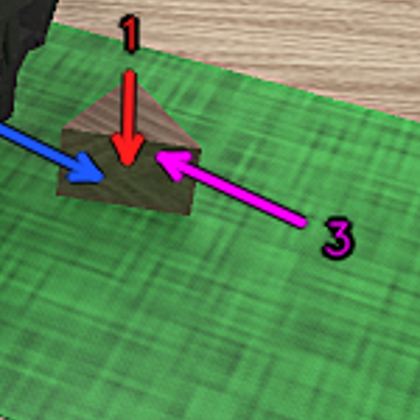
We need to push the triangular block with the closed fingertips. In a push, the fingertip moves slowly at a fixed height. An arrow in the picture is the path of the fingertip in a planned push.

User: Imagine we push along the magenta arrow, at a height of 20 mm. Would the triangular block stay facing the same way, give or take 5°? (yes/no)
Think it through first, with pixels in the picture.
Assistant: The push goes from (302, 222) to (162, 157).
In the picture, it goes mostly left.
The center of mass is at (127, 150). Projected to the push's height, it's at (128, 140).
The push's line passes through the center of mass.
Pushing left, through the center of mass, slides it with almost no turn.
Answer: yes
